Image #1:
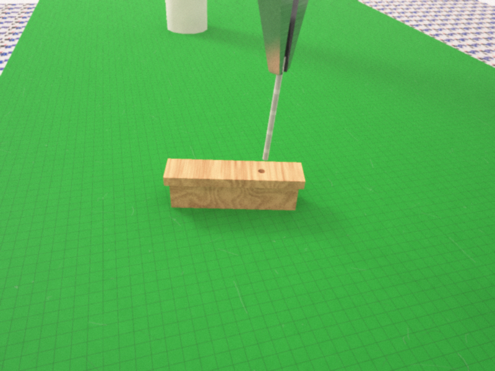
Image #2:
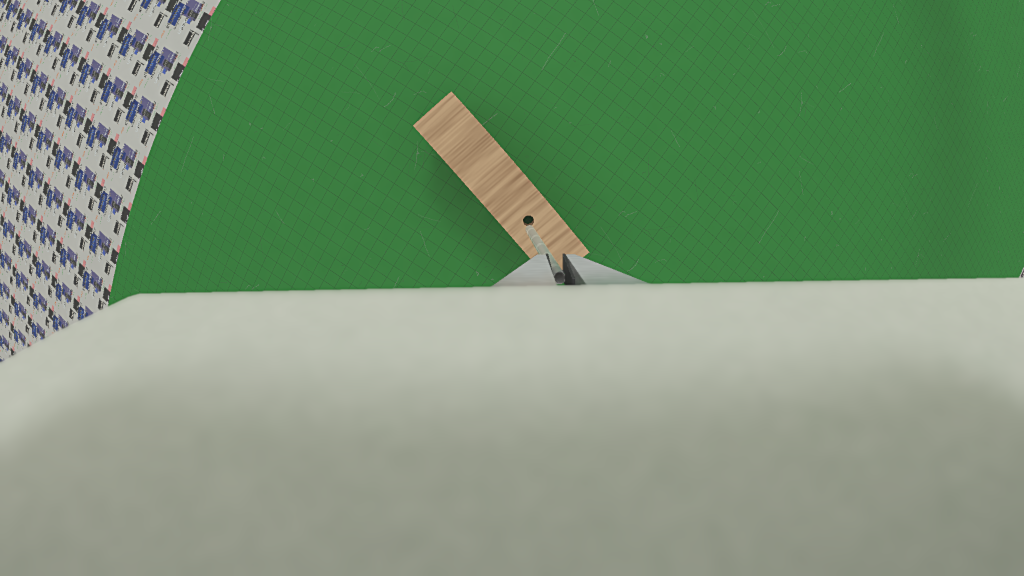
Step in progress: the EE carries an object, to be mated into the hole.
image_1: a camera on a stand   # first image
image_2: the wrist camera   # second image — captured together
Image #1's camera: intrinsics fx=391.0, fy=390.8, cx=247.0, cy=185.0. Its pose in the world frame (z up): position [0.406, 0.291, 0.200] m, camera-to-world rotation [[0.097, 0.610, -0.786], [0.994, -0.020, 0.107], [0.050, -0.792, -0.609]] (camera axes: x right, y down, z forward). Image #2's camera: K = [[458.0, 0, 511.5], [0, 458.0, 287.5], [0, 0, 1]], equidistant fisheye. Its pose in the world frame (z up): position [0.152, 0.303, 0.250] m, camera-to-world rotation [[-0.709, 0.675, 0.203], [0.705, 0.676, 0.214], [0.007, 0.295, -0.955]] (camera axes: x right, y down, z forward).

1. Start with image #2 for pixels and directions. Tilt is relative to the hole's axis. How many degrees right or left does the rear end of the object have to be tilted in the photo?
4° left.
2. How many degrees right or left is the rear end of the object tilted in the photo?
4° right.
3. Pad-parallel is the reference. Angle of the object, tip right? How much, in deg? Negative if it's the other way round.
-6
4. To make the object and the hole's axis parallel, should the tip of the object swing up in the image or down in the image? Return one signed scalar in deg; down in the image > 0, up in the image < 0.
2
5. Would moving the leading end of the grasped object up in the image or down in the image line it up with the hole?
up
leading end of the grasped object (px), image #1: [265, 158]
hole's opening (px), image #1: [261, 171]
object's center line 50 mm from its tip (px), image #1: [276, 94]
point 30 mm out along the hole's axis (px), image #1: [264, 136]
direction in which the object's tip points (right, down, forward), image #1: [-0.12, 0.81, 0.57]
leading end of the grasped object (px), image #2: [529, 229]
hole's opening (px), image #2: [528, 220]
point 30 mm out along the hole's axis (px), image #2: [531, 231]
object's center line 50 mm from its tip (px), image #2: [546, 257]
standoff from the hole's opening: 12 mm
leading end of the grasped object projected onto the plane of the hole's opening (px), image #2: [528, 225]
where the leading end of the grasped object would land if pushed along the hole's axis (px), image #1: [264, 172]
